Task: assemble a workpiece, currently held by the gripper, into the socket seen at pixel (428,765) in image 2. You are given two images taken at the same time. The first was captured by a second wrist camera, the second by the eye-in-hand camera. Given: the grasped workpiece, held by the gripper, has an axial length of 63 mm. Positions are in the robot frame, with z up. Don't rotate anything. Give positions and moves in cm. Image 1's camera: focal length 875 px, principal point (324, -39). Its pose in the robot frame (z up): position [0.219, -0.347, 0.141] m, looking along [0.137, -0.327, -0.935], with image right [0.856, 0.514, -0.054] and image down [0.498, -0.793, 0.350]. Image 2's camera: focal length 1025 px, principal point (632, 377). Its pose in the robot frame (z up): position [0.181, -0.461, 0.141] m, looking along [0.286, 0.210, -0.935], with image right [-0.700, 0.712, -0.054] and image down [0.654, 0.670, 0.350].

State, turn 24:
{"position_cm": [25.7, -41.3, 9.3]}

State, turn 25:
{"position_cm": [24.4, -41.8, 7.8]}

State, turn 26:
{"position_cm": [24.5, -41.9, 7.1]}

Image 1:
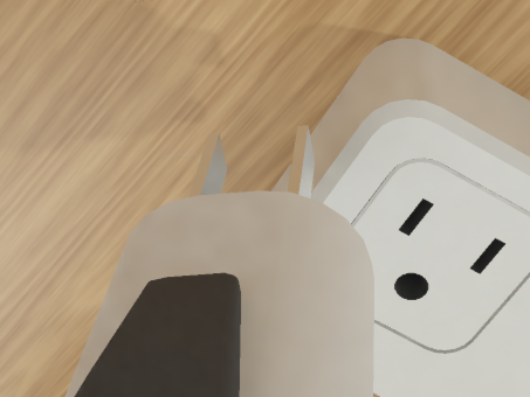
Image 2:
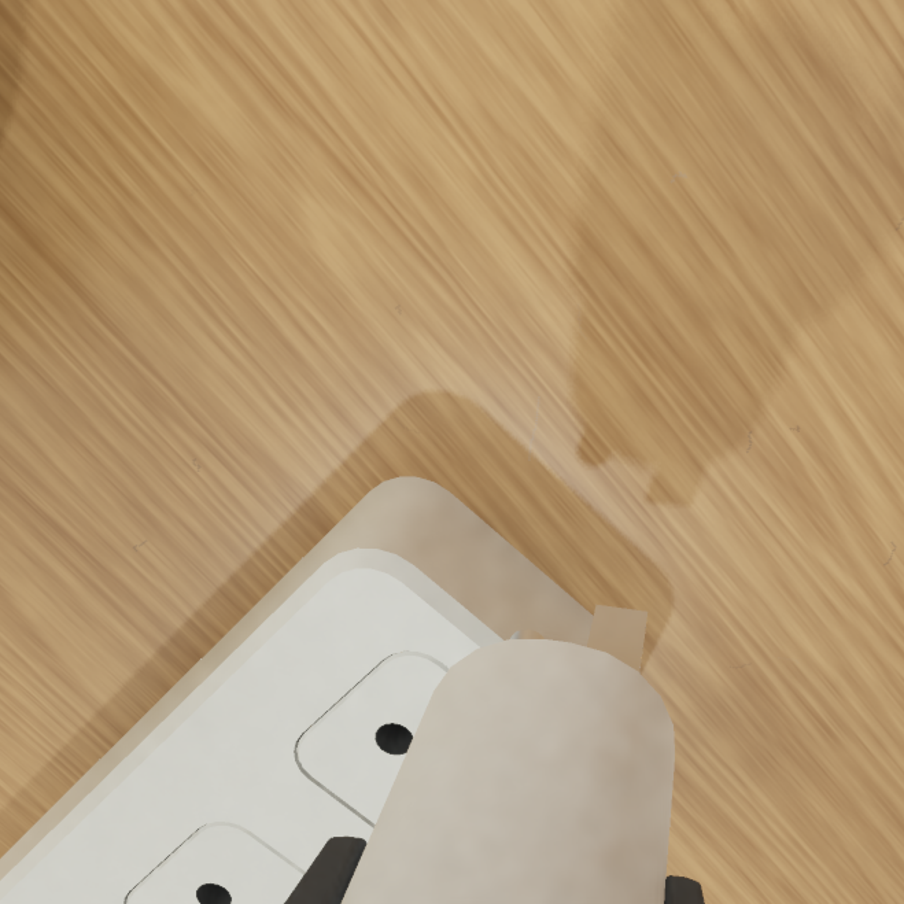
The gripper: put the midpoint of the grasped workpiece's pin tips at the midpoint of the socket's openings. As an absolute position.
[27.4, -41.9, 6.9]
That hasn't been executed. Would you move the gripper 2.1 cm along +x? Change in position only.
[2.1, 0.0, 0.0]
